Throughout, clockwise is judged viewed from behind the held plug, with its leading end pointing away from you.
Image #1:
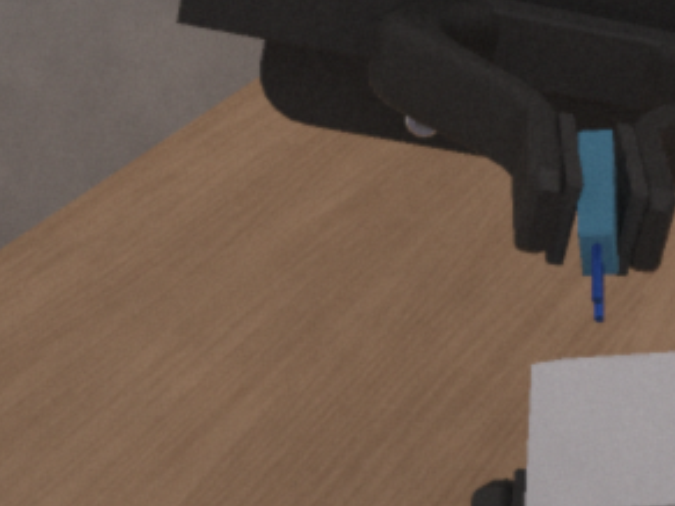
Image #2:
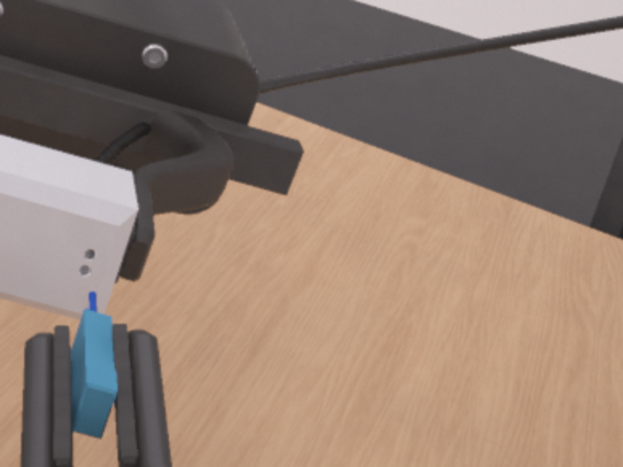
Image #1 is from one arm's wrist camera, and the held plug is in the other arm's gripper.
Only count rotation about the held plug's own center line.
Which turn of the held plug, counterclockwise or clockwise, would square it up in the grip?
counterclockwise
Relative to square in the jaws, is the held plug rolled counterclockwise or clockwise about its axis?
clockwise
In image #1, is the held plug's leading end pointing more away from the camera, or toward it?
toward
